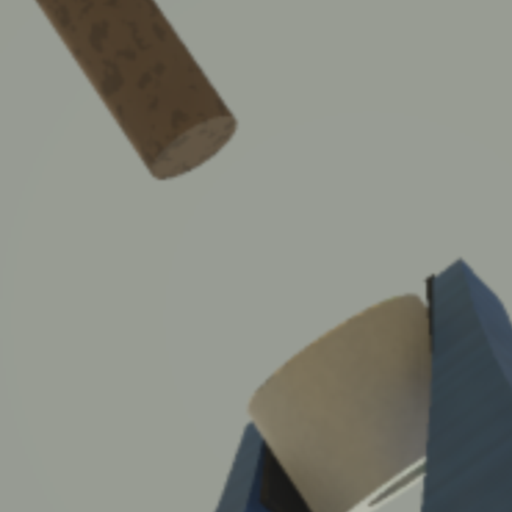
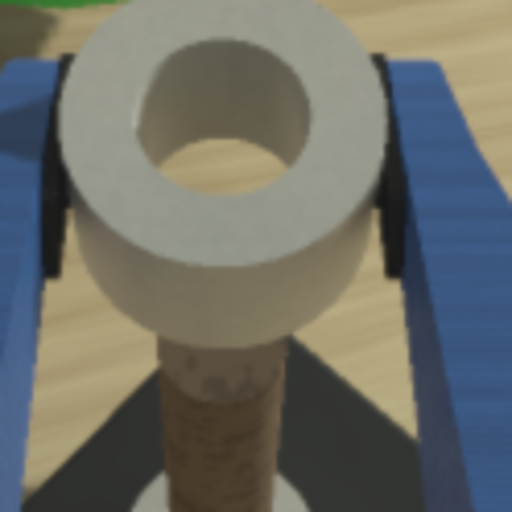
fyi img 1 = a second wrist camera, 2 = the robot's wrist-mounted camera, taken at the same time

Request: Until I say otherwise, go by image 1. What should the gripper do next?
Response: It's lined up and straight, so push it straight on.
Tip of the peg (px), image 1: (194, 148)
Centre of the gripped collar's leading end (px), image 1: (332, 352)
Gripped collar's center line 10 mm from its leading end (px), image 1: (397, 449)
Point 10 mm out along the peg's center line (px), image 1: (255, 238)
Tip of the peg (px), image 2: (221, 341)
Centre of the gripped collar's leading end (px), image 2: (222, 210)
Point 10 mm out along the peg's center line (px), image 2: (222, 286)
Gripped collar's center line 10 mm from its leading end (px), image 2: (222, 136)
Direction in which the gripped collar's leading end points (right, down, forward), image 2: [0.00, 0.49, 0.87]
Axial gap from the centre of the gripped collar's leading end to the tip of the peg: 22 mm
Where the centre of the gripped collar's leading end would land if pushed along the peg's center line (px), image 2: (221, 343)
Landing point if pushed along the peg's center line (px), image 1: (193, 148)
